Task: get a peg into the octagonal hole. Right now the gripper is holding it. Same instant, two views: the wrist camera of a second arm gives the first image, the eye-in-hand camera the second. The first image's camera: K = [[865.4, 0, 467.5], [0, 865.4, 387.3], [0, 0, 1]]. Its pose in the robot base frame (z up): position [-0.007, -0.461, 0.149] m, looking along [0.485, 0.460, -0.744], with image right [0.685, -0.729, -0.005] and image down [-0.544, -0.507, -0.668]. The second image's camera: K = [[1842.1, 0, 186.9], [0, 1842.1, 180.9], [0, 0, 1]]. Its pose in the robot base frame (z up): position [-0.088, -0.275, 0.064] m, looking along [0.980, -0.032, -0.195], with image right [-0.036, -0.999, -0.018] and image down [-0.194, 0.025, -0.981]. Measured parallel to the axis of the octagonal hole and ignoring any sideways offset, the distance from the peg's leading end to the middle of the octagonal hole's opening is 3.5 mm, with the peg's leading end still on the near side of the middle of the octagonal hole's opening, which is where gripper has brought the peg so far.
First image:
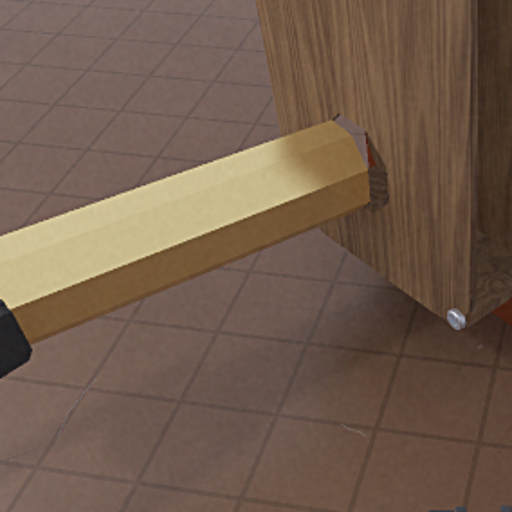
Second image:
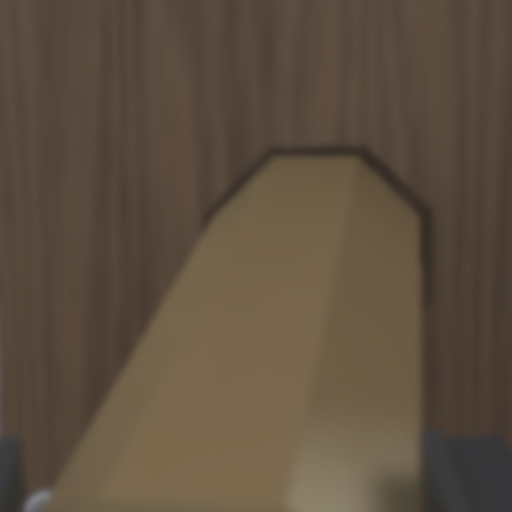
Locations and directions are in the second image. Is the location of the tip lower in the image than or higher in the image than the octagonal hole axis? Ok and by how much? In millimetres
0.9 mm higher

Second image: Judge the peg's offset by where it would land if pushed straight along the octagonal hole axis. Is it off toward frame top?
Yes

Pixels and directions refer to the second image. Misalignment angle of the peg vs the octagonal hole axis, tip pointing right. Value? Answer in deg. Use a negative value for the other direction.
6

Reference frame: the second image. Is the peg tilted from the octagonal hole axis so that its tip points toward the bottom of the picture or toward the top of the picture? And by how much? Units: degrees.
2° down

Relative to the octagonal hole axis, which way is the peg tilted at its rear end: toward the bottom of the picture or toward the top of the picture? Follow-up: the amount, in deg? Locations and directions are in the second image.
2° up
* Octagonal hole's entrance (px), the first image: (356, 164)
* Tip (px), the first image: (345, 166)
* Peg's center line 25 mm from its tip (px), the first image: (264, 197)
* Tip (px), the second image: (316, 258)
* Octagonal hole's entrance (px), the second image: (318, 259)
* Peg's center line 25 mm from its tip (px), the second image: (303, 308)
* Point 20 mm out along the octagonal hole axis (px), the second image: (329, 303)
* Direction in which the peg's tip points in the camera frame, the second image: [0.12, -0.16, 0.98]
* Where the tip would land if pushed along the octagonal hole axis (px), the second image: (314, 251)
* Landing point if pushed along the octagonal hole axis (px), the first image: (355, 161)

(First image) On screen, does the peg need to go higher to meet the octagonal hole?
No

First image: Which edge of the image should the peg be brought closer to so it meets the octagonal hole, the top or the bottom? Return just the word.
bottom
